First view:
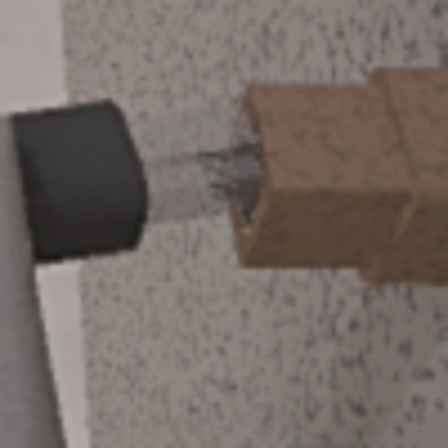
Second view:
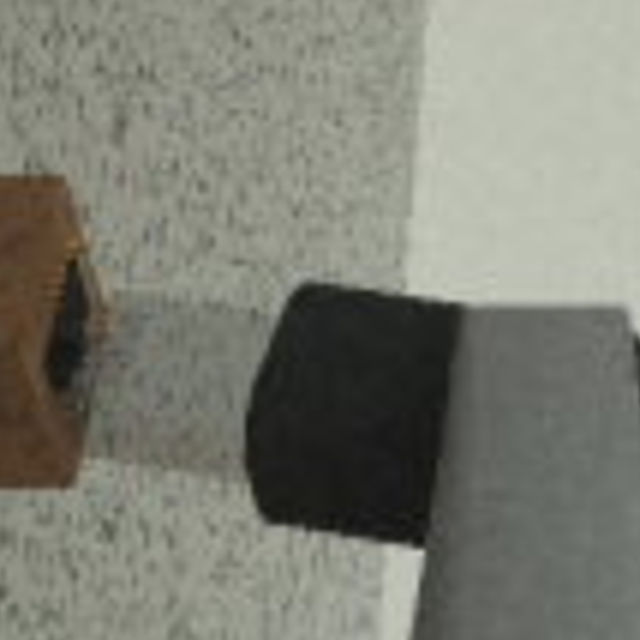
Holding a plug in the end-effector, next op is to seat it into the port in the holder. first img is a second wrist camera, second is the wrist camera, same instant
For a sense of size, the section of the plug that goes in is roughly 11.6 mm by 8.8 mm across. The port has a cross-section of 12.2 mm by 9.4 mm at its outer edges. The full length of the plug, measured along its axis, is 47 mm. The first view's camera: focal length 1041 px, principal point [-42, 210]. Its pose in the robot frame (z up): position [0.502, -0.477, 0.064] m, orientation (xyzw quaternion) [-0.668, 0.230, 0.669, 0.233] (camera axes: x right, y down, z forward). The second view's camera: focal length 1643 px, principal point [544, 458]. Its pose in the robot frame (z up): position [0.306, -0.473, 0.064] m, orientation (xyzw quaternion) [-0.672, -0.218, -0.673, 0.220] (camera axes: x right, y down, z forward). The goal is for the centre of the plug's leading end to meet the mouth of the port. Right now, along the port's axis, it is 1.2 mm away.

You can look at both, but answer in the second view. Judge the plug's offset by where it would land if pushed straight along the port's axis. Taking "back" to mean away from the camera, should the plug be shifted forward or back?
forward
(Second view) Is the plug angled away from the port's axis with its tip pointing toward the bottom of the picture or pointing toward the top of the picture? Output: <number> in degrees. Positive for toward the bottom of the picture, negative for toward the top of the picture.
-8.5
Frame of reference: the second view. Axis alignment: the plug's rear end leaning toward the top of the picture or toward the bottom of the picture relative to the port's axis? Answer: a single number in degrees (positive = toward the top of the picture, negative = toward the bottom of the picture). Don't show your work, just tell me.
-8.5
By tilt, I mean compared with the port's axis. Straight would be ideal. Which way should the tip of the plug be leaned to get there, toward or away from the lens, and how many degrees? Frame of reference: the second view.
Toward the lens, 7.5°
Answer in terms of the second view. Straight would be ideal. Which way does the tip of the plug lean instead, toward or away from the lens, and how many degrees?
Away from the lens, 7.5°
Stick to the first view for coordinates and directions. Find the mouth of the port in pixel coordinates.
[244, 176]
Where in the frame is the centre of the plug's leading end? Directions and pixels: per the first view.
[242, 155]
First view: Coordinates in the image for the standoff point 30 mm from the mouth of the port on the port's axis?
[7, 175]
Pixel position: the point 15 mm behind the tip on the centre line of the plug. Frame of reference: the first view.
[125, 174]
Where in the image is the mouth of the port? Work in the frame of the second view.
[68, 332]
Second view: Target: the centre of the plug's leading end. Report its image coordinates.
[96, 371]
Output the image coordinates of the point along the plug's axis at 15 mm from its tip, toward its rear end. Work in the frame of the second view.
[281, 400]
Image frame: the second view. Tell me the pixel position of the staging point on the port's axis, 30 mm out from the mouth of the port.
[463, 331]
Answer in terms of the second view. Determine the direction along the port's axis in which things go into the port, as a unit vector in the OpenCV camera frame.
[-1.00, 0.00, 0.00]
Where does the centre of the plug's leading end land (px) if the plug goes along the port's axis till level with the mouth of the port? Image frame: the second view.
[80, 371]
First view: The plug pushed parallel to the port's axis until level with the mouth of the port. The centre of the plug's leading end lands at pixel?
[252, 156]
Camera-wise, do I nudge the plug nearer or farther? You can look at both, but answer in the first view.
farther
